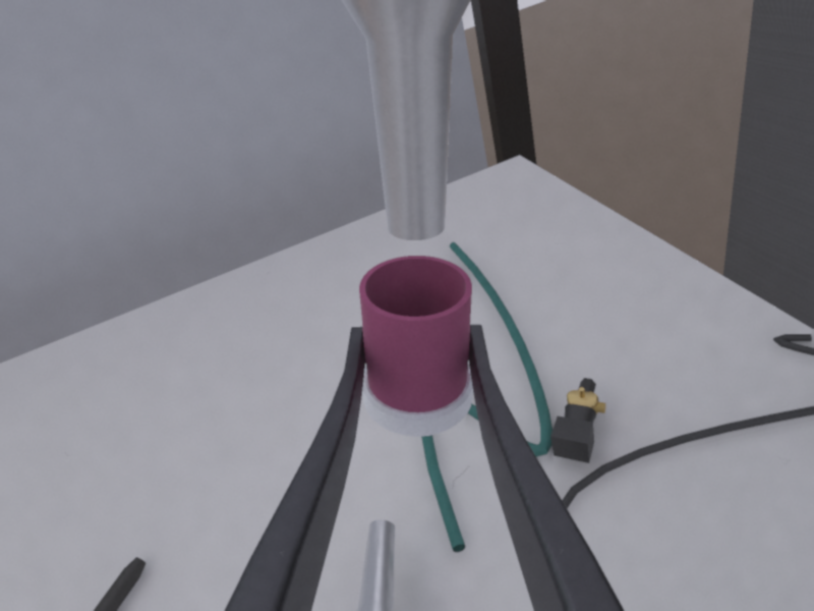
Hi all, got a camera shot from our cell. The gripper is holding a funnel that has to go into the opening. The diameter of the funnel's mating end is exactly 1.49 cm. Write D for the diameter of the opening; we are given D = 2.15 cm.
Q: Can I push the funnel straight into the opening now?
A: Not yet. Move the funnel 4 mm closer to the camera. Then slide it straight in.
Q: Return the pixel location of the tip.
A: [416, 226]
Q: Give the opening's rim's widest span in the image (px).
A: 101 px
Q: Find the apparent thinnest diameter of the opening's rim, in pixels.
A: 58 px
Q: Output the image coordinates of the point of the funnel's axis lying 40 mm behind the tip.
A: [408, 11]
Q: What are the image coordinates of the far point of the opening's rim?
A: [415, 258]
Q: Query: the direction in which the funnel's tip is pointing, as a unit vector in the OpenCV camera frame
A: [0.05, 0.82, 0.57]
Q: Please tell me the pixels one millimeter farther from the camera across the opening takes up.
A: 2.7
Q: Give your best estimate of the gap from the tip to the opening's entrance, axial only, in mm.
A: 12 mm
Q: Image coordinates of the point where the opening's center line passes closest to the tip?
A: [414, 237]
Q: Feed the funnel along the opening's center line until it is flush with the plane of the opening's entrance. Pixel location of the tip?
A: [417, 274]
